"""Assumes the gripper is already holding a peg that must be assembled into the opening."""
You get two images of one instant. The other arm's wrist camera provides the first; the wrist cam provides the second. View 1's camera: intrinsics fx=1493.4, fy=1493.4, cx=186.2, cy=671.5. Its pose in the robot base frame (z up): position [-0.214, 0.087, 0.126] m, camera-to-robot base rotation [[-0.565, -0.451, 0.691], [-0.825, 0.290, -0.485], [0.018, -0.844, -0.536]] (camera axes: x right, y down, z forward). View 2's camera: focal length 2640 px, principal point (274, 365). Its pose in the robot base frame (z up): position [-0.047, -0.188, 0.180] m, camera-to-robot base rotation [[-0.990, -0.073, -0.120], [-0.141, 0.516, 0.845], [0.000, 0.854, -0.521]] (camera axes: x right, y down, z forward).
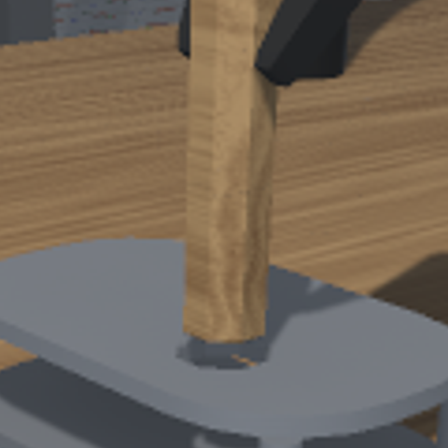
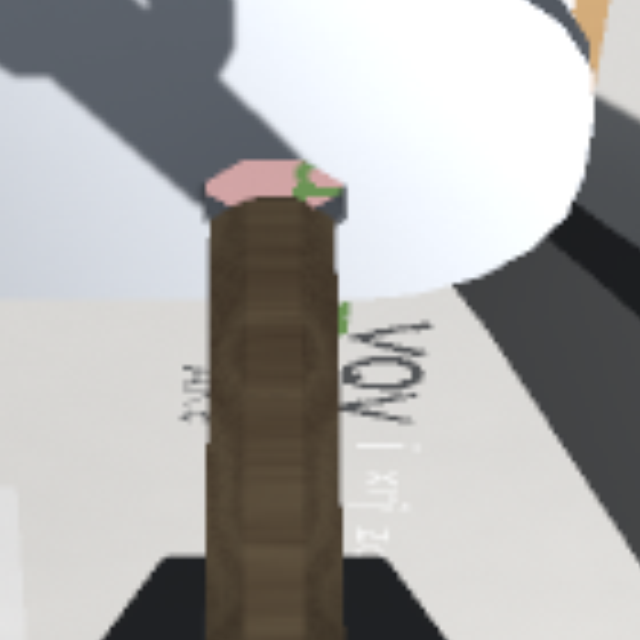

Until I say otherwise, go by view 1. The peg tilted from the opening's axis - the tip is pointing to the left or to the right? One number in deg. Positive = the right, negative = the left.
0
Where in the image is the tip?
(224, 329)
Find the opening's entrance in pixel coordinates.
(222, 351)
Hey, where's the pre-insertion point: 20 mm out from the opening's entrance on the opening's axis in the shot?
(228, 187)
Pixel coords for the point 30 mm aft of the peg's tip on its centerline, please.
(234, 70)
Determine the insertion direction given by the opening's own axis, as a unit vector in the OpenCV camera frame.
[-0.02, 0.84, 0.54]
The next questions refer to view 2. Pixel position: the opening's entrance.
(273, 203)
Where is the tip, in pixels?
(272, 232)
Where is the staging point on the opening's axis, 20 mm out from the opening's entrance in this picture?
(273, 421)
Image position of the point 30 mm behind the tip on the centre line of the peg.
(274, 571)
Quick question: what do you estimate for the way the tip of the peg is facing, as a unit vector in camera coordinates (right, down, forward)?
[0.00, -0.85, 0.52]
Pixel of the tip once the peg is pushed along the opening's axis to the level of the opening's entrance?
(272, 202)
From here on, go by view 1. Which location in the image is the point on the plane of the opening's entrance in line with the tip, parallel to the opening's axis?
(223, 351)
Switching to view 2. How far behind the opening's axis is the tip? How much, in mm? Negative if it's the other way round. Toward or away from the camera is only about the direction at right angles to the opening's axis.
-0.2
